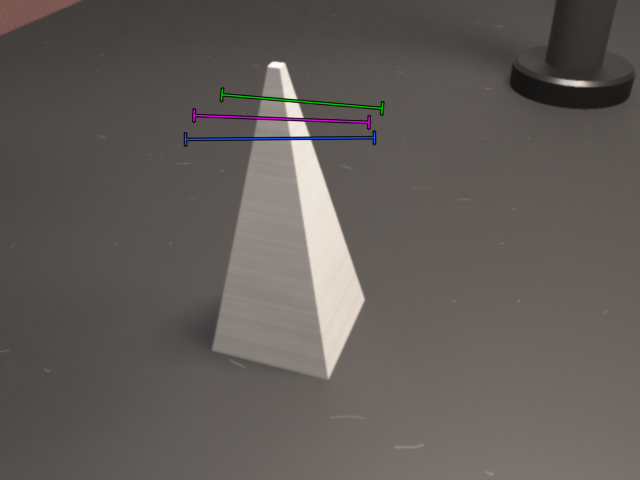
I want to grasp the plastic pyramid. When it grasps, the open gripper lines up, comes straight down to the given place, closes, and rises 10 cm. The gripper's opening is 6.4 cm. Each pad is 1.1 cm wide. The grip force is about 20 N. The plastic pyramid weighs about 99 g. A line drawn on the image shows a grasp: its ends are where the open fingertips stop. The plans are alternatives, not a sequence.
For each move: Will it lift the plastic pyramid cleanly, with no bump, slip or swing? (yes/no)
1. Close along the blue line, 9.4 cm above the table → no
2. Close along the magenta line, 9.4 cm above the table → yes
